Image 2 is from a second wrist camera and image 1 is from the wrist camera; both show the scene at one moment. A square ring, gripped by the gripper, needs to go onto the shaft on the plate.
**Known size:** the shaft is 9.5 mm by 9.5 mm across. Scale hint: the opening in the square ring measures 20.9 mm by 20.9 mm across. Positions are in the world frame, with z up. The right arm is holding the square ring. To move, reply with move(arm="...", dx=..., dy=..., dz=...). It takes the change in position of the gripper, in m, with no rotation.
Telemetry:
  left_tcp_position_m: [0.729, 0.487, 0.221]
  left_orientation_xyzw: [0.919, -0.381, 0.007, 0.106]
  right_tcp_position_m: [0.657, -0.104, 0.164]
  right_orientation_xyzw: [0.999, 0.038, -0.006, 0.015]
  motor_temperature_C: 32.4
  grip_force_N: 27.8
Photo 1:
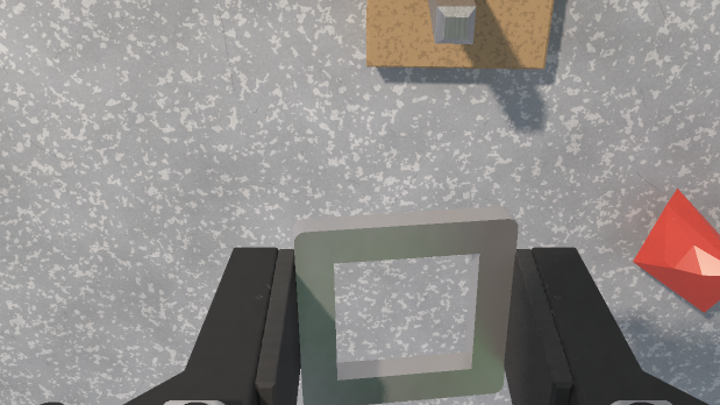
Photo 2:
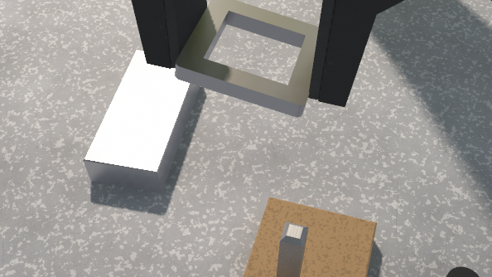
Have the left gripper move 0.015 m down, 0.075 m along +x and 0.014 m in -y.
move(arm="left", dx=0.075, dy=-0.014, dz=-0.015)
